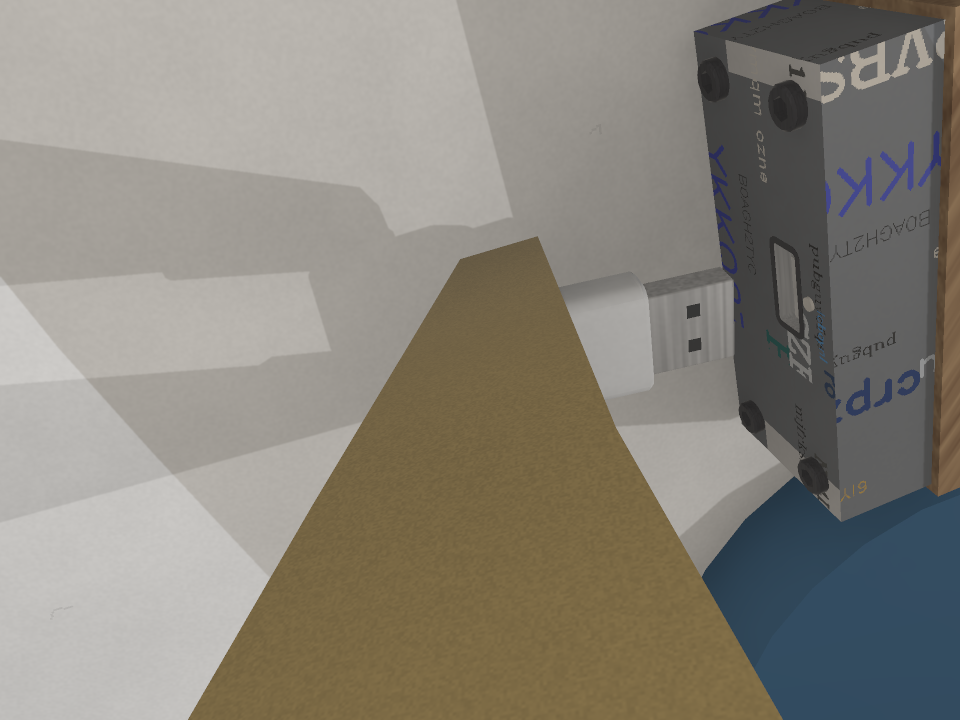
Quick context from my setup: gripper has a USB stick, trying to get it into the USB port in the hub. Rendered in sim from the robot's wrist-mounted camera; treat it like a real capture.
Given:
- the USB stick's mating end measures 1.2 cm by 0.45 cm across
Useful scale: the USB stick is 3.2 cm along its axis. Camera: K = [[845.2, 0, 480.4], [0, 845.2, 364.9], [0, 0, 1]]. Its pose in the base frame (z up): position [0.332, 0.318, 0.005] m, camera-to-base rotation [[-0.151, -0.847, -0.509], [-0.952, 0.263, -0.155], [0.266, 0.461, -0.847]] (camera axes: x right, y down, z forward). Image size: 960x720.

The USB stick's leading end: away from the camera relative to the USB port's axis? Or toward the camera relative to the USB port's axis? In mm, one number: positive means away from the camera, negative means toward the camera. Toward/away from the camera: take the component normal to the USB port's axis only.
-0.1

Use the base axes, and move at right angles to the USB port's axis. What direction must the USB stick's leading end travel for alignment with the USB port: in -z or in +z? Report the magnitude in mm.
0.1 mm -z

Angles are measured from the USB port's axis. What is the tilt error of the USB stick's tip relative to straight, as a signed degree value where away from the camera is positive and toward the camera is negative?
-3°

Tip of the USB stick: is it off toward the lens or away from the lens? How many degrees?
Toward the lens, 3°

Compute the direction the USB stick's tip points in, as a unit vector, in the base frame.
[0.02, -0.99, 0.12]

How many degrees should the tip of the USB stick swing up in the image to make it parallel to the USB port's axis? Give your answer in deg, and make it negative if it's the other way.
+8

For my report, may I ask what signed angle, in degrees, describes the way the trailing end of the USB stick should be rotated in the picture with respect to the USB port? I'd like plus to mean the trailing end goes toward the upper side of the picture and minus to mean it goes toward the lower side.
-8°

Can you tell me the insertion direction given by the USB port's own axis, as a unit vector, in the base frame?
[0.11, -0.99, 0.00]

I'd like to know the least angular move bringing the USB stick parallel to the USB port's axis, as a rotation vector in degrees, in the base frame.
[7, 1, 5]

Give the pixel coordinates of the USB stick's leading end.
[728, 311]

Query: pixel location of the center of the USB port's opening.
[787, 288]

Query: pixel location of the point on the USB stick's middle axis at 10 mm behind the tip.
[657, 327]

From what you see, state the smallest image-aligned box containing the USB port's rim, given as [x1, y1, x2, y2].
[773, 242, 800, 333]

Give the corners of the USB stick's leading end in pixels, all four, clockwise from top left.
[720, 265], [734, 279], [735, 356], [722, 341]

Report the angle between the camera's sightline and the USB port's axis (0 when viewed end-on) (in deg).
64

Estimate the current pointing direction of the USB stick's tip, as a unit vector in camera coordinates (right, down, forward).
[0.97, -0.22, 0.05]

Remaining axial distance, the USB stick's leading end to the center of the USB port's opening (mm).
9.0 mm

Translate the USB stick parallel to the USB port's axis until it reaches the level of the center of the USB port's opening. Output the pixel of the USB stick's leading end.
[787, 288]

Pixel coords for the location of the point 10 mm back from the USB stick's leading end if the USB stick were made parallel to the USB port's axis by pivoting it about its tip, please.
[661, 337]

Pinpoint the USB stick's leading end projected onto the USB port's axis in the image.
[727, 311]
